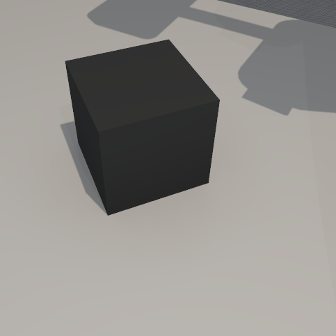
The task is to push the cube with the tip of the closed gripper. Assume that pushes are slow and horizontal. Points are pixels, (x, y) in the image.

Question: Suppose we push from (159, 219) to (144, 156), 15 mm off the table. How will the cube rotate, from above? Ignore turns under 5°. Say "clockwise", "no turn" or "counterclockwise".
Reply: no turn
